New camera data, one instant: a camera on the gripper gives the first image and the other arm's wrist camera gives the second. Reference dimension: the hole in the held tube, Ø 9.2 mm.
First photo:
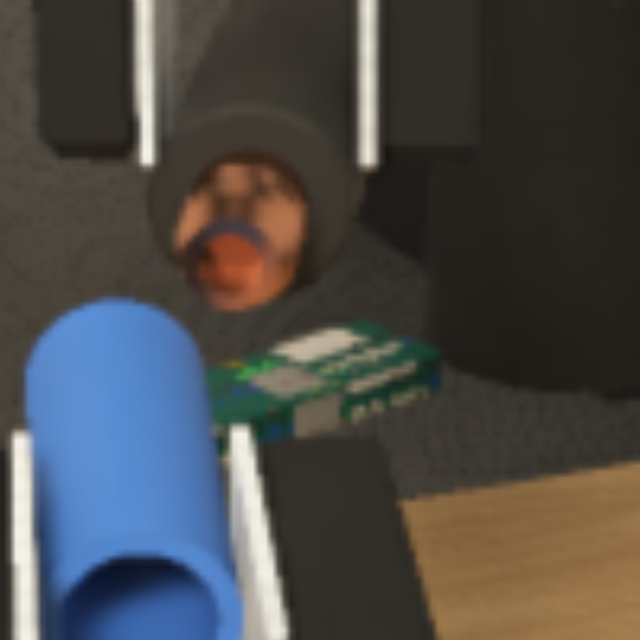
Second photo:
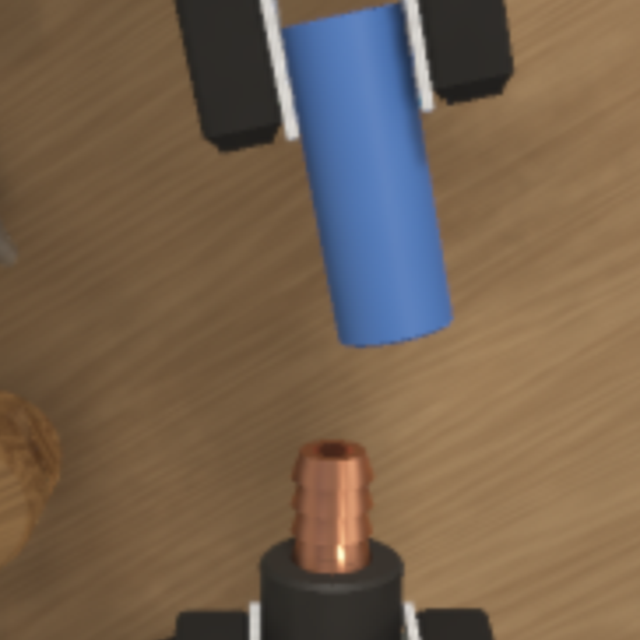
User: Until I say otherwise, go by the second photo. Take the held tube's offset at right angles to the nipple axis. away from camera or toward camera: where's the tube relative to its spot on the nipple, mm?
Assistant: away from camera, 4.4 mm

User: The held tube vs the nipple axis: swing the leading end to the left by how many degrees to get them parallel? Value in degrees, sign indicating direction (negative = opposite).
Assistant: +11.4

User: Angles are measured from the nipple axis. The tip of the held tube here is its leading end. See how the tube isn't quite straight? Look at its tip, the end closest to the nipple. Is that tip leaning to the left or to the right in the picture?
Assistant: Right

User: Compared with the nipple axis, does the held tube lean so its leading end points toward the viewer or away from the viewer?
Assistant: Toward
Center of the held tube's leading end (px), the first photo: (115, 379)
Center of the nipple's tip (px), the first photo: (230, 264)
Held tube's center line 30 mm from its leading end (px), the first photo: (138, 612)
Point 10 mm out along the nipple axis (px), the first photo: (213, 317)
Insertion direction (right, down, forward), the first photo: [0.20, -0.41, 0.89]
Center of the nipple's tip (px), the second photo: (332, 450)
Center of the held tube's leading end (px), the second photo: (396, 331)
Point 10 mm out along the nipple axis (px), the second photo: (334, 355)
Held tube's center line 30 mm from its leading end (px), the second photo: (342, 27)
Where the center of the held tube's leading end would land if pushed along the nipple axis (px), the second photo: (392, 437)
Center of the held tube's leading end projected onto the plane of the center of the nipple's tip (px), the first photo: (139, 316)
